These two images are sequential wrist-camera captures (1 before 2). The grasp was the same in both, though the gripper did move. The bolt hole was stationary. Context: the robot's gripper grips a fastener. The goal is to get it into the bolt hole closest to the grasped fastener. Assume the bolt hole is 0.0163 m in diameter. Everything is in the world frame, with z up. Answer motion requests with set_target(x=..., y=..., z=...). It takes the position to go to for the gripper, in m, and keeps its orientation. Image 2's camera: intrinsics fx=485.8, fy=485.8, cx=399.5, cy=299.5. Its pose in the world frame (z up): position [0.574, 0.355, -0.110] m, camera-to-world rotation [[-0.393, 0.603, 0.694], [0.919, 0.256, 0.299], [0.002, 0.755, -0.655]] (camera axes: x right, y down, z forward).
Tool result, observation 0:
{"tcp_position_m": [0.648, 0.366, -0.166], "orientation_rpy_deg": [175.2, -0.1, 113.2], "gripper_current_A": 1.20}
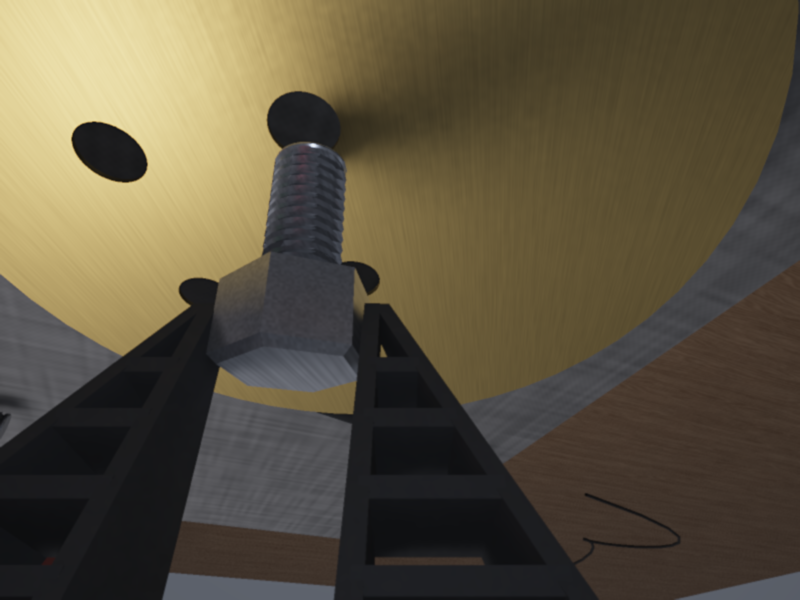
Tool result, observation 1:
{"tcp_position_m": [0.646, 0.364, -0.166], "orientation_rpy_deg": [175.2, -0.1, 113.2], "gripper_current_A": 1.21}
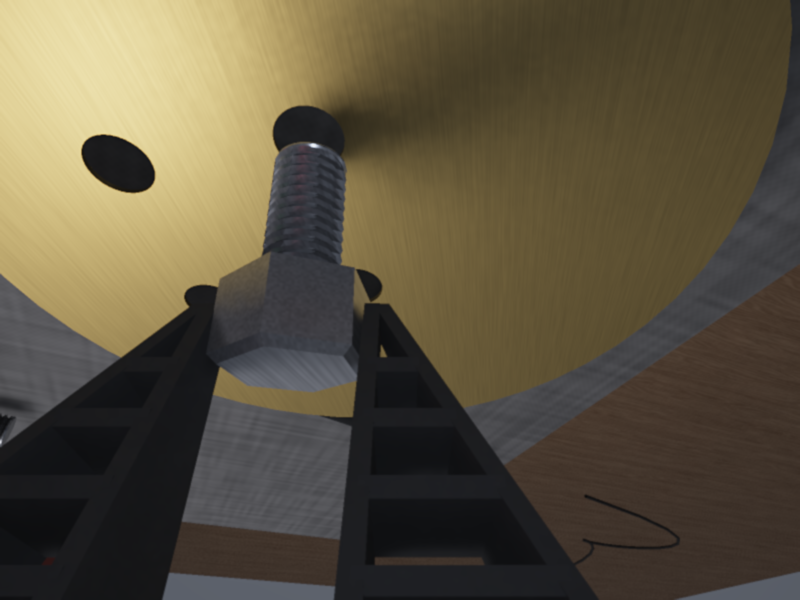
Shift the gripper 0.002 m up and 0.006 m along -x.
set_target(x=0.640, y=0.364, z=-0.164)
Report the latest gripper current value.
1.21 A
